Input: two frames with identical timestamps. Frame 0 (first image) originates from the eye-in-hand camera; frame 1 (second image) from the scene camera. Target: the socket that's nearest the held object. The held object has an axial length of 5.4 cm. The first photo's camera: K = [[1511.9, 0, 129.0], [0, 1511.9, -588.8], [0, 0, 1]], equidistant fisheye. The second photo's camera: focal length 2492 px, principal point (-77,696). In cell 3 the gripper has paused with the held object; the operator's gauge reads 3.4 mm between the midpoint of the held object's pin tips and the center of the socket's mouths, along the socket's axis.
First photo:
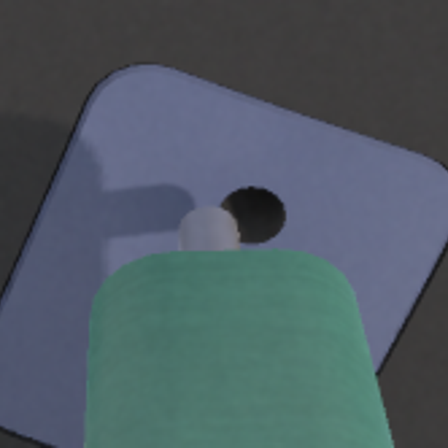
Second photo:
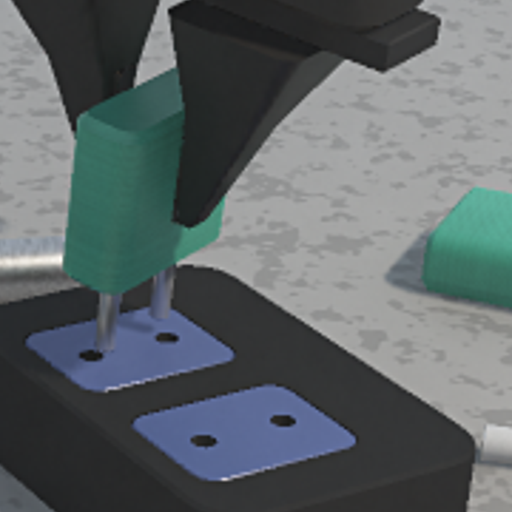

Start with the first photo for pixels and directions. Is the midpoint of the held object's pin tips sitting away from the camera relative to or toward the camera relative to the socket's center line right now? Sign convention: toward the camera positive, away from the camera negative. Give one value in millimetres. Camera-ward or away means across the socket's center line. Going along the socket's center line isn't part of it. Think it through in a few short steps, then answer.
The first photo: tip at (205,327), socket at (206,308)
The second photo: tip at (131,331), socket at (129,346)
Let g be the gap along the axis, d the offset away from the first photo's camera, and s the offset to the right in the first photo
s ≈ 0.1 mm
In the first photo it looks 1.5 mm out along the axis: 0.53 g + 0.85 d = 1.5
In the second photo it looks 3.2 mm out along the axis: 0.9 g - 0.33 d - 0.28 s = 3.2
Solving: g = 3.4 mm, d = -0.4 mm
=> 0.4
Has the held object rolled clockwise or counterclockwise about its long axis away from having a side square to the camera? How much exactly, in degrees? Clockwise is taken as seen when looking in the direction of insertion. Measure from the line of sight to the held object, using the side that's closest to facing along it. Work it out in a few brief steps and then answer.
Across its tip, its midline runs from (178,327) to (232,326)
Square to the camera, that would run from (178,329) to (232,325)
So it's rolled about 5° clockwise
=> 5° clockwise
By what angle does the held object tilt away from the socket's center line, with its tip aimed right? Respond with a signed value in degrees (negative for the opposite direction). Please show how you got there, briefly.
Tip at (205,327)
10 mm back along its center line: (211,402)
If it were straight, that would be at (197,397)
The difference has a component of 14.4 px right
At about 14.13 px/mm, that's 14.4 / 14.13 = 1.0 mm
Its back end leans asin(1.0 / 10) = 6° that way, so its tip points left
=> -6
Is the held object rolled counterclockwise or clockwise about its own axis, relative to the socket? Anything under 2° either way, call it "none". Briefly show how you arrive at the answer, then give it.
Across its tip, its midline runs from (178,327) to (232,326)
Matched to the socket, that would run from (180,320) to (230,334)
So it's rolled about 21° counterclockwise
=> counterclockwise
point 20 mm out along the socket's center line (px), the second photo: (134,259)
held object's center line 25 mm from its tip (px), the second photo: (145,226)
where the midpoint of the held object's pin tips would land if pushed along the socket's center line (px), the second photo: (130,346)
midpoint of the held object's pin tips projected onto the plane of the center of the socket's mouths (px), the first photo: (207,305)
